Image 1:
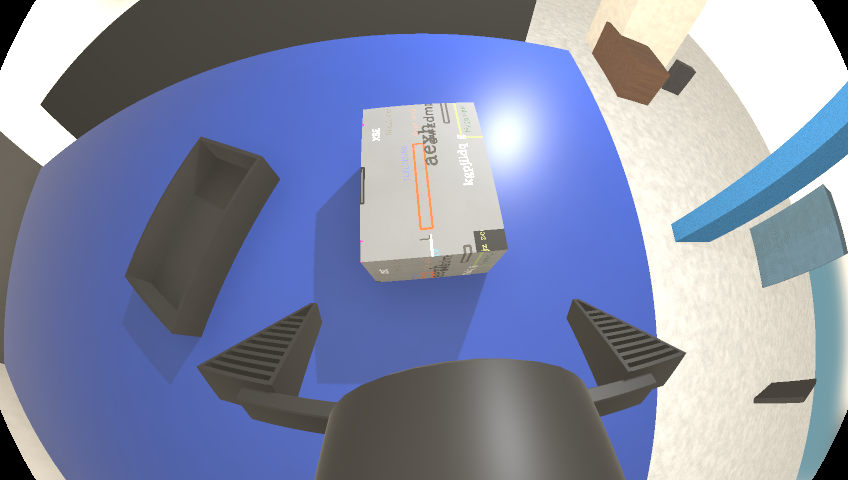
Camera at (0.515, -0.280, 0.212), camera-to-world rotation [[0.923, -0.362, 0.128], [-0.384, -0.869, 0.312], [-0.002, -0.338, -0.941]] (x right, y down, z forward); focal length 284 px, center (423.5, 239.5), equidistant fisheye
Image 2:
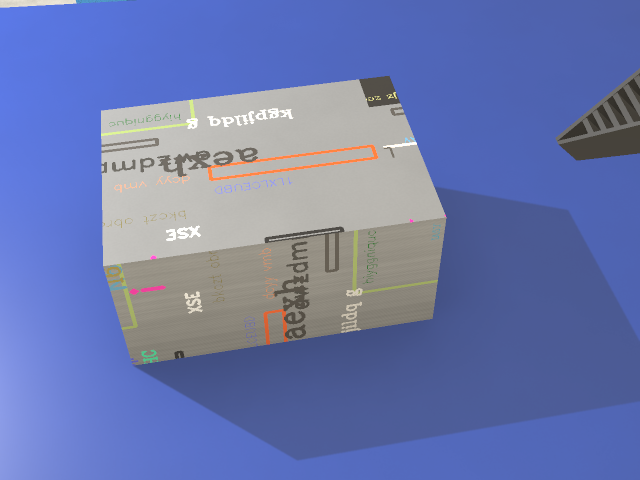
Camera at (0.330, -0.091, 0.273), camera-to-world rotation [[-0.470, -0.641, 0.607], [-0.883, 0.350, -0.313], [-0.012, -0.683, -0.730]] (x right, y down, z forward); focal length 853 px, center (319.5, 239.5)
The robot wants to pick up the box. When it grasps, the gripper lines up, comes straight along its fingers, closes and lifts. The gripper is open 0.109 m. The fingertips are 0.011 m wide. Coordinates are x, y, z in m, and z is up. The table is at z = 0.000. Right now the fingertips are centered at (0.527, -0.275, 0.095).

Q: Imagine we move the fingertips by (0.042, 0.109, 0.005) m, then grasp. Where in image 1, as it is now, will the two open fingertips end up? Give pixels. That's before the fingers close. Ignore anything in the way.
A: (343, 101) and (528, 103)

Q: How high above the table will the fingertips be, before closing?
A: 0.100 m

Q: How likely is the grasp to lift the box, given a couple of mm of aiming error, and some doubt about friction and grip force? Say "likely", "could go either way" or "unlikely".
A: unlikely
